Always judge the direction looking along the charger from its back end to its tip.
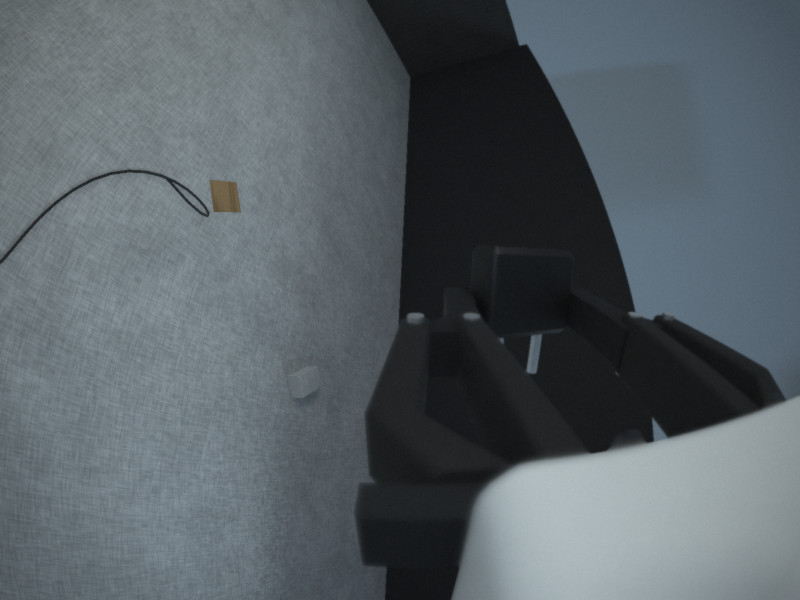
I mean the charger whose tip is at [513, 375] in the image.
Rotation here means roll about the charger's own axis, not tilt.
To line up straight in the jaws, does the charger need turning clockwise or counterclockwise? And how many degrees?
18 degrees clockwise
